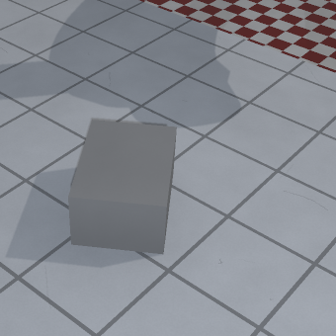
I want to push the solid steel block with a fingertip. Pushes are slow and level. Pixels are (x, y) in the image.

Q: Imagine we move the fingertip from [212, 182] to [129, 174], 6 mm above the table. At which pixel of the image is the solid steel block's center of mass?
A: [125, 183]

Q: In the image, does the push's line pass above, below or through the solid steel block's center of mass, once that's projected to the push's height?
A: Above it

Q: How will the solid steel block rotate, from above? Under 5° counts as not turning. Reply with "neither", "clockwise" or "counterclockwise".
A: counterclockwise
